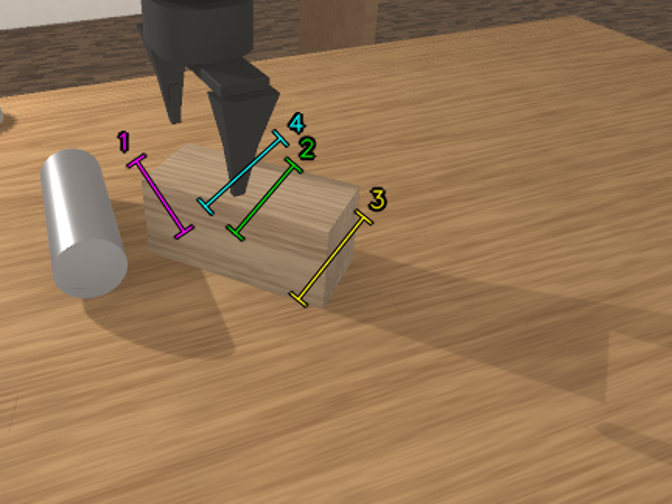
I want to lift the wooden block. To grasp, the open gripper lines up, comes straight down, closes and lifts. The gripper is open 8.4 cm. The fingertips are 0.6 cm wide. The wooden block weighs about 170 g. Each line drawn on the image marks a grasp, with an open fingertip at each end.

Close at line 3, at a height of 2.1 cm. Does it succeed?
Yes.
